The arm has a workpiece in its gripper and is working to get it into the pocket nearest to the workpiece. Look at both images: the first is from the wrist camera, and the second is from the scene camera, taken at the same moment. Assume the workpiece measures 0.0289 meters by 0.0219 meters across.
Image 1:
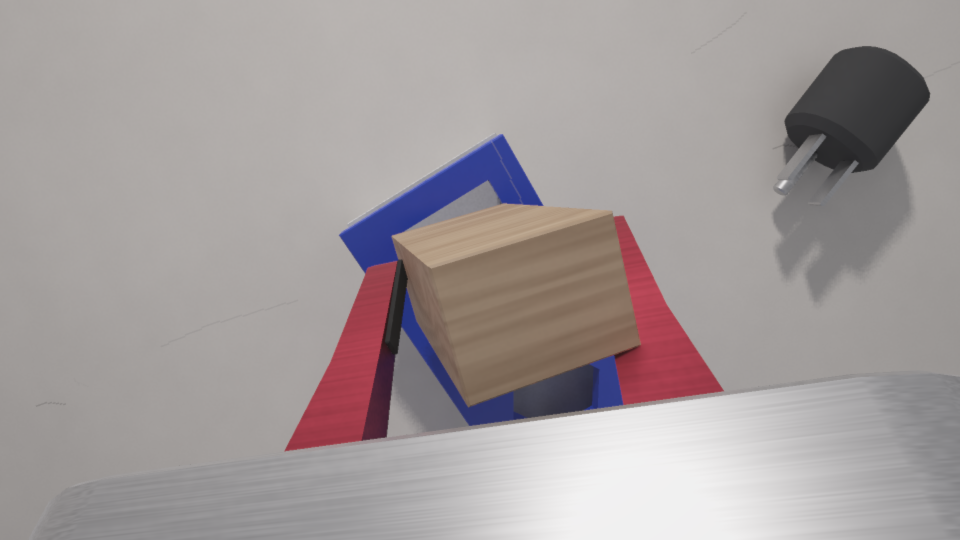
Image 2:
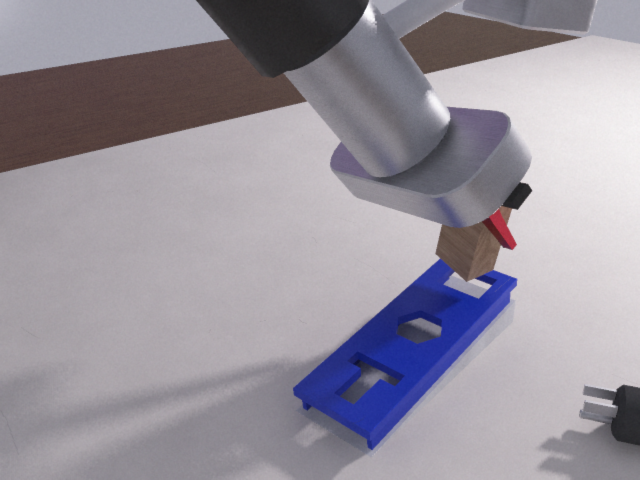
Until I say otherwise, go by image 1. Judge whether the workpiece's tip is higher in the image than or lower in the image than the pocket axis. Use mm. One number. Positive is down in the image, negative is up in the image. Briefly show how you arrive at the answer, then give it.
Tip at (460, 261), pocket at (463, 244)
Gap along the axis ≈ 13.6 mm
Pushed straight in, it lands at (457, 250)
Its miss has a component of 6.0 px down in the image
Scale that way ≈ 3.61 px/mm
Offset = 6.0 / 3.61 = 1.7 mm
Answer: 1.7
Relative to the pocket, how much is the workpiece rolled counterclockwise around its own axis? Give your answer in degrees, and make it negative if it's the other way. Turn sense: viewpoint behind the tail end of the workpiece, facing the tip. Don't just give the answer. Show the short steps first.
Across its tip, its midline runs from (403, 278) to (513, 245)
Matched to the pocket, that would run from (411, 294) to (507, 230)
So it's rolled about 17° clockwise
Answer: -17
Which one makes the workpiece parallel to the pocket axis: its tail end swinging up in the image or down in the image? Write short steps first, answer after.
Tip at (460, 261)
50 mm back along its center line: (522, 297)
If it were straight, that would be at (476, 329)
The difference has a component of 29.1 px up in the image
At about 5.85 px/mm, that's 29.1 / 5.85 = 5.0 mm
Its tail end leans asin(5.0 / 50) = 6° that way, so its tip points down in the image
Answer: down
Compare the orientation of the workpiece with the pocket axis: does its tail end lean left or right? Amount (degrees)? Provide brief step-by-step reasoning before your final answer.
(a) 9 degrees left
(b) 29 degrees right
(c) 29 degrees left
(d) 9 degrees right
Tip at (460, 261)
50 mm back along its center line: (522, 297)
If it were straight, that would be at (476, 329)
The difference has a component of 47.2 px right
At about 6.1 px/mm, that's 47.2 / 6.1 = 7.7 mm
Its tail end leans asin(7.7 / 50) = 9° that way, so its tip points left
Answer: d
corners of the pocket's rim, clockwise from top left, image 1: (393, 238), (488, 179), (530, 250), (438, 306)
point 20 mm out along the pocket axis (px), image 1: (467, 260)
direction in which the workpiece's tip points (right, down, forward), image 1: [-0.24, -0.13, 0.96]
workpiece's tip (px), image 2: (463, 262)
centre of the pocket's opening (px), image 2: (466, 280)
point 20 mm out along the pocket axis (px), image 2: (467, 254)
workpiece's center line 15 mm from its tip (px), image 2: (468, 243)
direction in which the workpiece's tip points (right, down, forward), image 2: [-0.06, 0.76, 0.64]
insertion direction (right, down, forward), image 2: [0.08, 0.83, 0.55]
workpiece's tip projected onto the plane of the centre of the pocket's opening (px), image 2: (463, 280)
